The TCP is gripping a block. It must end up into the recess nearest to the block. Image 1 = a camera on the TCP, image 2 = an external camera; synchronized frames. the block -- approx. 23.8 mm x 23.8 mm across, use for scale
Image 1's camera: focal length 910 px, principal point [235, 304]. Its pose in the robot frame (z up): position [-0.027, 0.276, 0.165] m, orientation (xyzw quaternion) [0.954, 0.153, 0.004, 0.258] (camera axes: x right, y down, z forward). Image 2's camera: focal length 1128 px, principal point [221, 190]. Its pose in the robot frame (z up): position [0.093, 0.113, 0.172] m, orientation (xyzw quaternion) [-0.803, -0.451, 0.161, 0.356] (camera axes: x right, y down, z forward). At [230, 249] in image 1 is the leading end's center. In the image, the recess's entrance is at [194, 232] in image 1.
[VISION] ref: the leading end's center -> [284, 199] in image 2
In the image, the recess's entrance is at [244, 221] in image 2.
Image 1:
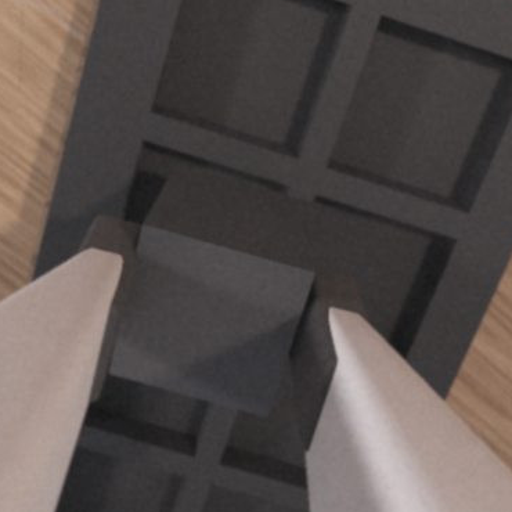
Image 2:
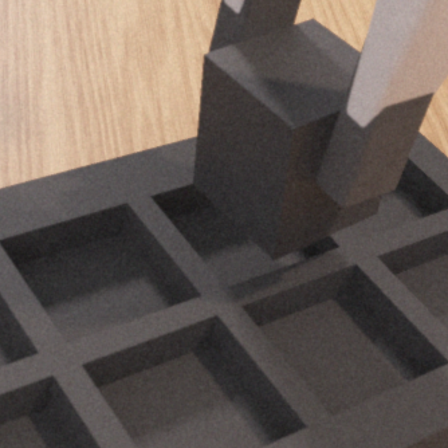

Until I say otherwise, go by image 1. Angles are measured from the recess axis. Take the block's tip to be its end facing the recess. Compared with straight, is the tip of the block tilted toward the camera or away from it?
The tip is tilted 4° toward the camera.
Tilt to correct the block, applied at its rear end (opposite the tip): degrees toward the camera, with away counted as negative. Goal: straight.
4°
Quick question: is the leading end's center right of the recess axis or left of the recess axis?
right
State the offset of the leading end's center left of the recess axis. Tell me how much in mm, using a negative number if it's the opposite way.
-7
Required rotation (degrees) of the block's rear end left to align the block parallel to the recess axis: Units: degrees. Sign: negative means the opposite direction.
-4
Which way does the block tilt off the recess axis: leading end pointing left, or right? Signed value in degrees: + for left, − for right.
-4
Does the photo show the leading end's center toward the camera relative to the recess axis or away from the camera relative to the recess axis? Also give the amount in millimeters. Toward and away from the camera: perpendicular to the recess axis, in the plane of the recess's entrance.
toward, 2 mm
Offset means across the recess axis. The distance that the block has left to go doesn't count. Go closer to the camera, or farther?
Farther.
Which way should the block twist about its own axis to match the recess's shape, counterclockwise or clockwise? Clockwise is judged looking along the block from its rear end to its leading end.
clockwise
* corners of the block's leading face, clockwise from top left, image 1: [177, 163], [320, 203], [280, 330], [146, 292]
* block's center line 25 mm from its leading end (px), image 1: [210, 316]
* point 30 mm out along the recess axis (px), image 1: [179, 296]
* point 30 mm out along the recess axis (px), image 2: [276, 92]
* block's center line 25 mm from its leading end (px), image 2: [302, 84]
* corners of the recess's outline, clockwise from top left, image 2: [149, 196], [261, 163], [340, 247], [225, 287]
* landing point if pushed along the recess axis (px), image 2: [273, 239]
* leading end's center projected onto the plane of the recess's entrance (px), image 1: [232, 231]
